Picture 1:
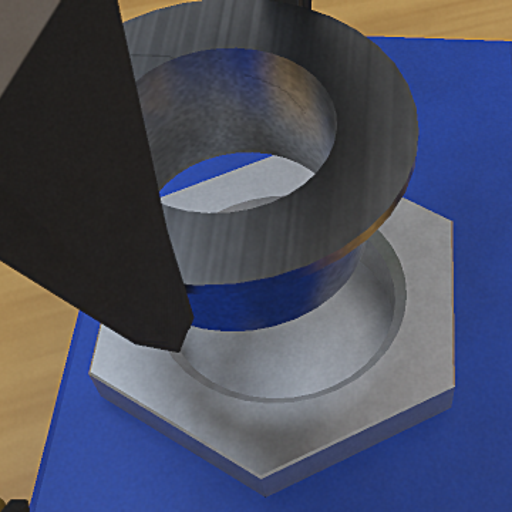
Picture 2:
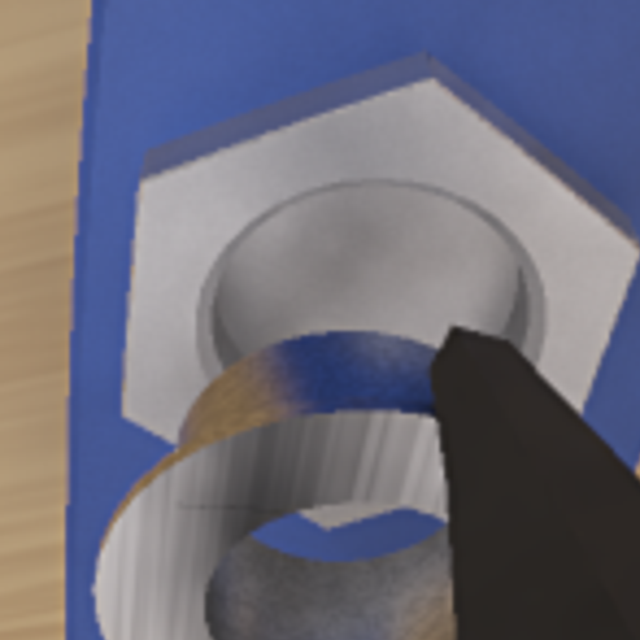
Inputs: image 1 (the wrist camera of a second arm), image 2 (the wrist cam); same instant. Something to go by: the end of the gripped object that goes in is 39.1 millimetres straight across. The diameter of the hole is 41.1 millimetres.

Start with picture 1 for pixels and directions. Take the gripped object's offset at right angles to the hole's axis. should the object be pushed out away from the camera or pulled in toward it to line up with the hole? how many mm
pushed out away from the camera, 2.3 mm
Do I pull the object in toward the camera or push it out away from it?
Push it out away from the camera, 2.3 mm.
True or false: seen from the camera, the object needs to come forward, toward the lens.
False
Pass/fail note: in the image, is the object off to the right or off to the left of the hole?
Off to the left
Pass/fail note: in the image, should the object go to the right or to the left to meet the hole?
To the right
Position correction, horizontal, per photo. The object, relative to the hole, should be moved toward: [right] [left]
Right
